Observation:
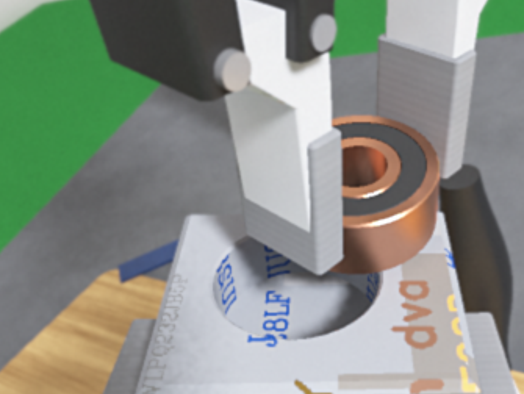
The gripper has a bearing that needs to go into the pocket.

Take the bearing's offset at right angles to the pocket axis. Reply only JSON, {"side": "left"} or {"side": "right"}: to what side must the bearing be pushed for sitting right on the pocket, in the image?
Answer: {"side": "left"}
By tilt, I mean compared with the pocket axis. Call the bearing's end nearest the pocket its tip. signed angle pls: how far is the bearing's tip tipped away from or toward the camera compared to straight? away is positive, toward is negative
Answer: +9°
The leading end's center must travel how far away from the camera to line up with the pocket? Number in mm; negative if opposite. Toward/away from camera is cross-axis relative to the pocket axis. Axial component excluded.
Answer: -15.1
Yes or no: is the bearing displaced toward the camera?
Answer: No
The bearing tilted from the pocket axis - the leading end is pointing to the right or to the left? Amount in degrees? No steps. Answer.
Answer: right, 4 degrees
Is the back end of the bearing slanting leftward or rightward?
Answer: It slants leftward.
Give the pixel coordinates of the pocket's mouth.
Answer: (296, 275)
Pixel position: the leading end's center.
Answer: (360, 215)
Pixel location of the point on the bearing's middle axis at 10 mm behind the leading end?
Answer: (357, 179)
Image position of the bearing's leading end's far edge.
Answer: (355, 164)
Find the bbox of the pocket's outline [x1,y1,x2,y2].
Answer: [212, 224, 379, 336]
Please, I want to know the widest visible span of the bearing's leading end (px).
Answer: 153 px
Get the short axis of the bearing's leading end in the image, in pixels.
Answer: 109 px
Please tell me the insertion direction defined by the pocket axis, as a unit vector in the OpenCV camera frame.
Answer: [0.00, 0.75, 0.66]
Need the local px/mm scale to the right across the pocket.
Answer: 5.2
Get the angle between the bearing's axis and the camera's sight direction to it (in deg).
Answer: 44 degrees
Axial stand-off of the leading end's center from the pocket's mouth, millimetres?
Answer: 2.8 mm
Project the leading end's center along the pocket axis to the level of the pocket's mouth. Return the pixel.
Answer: (360, 225)
